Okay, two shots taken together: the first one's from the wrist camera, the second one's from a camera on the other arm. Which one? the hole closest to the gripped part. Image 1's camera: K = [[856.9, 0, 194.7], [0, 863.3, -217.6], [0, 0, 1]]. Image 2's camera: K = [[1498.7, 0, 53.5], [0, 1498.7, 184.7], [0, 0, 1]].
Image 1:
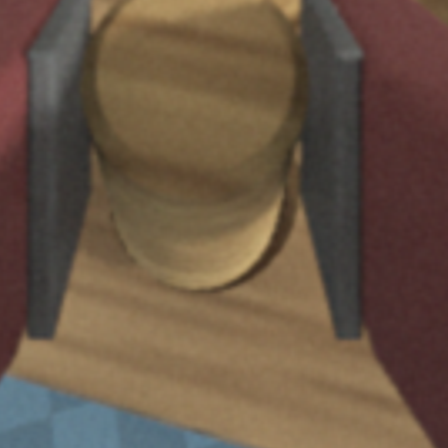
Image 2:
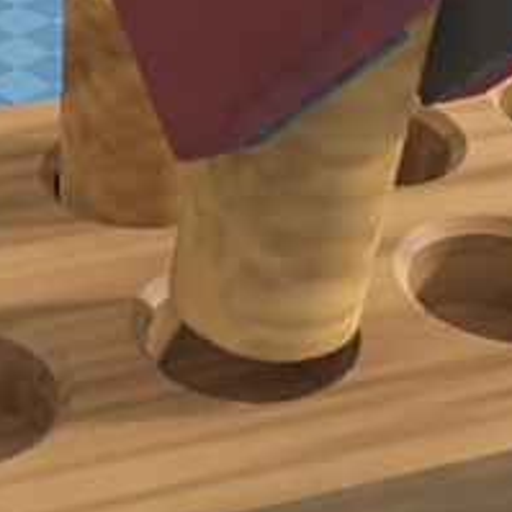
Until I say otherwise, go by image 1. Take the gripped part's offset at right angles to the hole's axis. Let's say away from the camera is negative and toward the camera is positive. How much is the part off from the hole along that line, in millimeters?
+3.0 mm

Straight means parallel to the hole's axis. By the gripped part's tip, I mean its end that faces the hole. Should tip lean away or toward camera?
toward

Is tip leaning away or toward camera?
away

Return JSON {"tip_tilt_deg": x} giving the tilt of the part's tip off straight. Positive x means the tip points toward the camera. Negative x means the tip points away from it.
{"tip_tilt_deg": -2.4}

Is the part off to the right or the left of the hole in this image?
The left

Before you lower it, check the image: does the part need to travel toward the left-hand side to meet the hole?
No

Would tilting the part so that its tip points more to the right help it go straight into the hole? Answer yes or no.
yes
